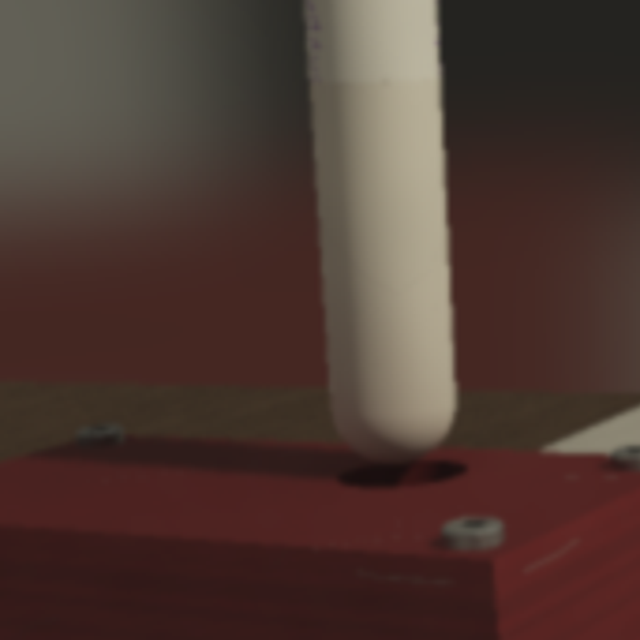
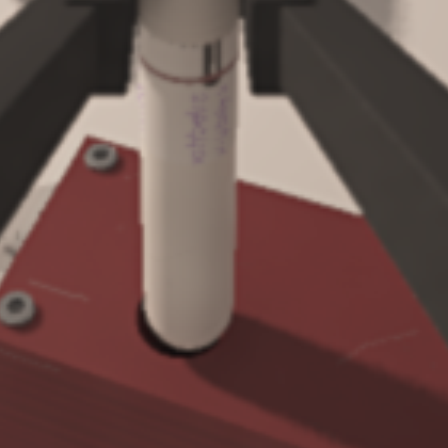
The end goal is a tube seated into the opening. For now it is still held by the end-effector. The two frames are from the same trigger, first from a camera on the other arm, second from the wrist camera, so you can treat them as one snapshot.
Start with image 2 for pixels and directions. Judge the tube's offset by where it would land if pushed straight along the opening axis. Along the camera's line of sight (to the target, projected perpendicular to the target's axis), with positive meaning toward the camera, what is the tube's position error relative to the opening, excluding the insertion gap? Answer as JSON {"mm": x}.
{"mm": 2.6}
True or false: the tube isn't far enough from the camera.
True
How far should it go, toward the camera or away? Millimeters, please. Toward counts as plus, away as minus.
-2.6 mm
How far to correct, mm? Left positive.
1.4 mm
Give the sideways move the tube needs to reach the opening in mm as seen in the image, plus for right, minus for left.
-1.4 mm
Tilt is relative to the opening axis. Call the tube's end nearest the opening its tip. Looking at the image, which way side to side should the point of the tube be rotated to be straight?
Left
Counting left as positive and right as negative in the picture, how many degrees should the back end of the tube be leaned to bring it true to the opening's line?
-2°
